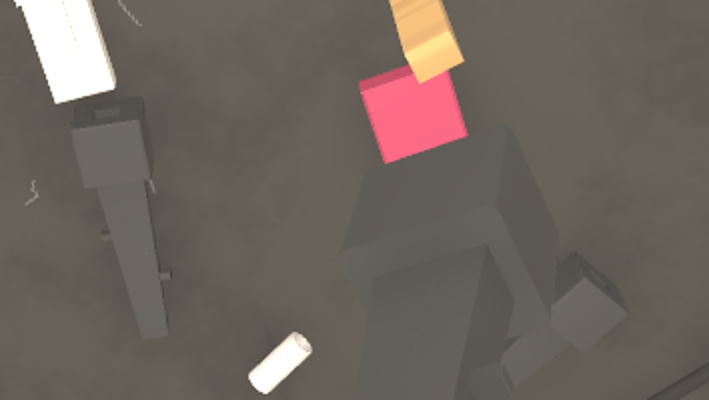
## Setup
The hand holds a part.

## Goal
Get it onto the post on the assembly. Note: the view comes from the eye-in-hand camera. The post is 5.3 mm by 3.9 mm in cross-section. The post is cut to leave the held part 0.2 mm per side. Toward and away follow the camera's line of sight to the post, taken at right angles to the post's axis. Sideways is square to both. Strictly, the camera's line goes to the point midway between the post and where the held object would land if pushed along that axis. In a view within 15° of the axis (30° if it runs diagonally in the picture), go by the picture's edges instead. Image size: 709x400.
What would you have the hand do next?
Swing the part's rear end 15° right and 3° toward the camera, pivoting on its leading end. Shift the part 2 mm right and 3 mm toward the camera. Then guide it straight on.
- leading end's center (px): [460, 204]
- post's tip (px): [434, 57]
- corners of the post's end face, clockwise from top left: [404, 54], [449, 30], [464, 60], [419, 84]
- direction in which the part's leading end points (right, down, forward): [0.24, -0.65, 0.72]
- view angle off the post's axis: 22°
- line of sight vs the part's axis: 34°
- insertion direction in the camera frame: [0.02, -0.56, 0.83]
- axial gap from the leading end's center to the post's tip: 28 mm
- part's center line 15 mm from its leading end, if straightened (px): [484, 284]
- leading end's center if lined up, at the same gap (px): [469, 166]
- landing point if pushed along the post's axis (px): [427, 91]
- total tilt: 15°
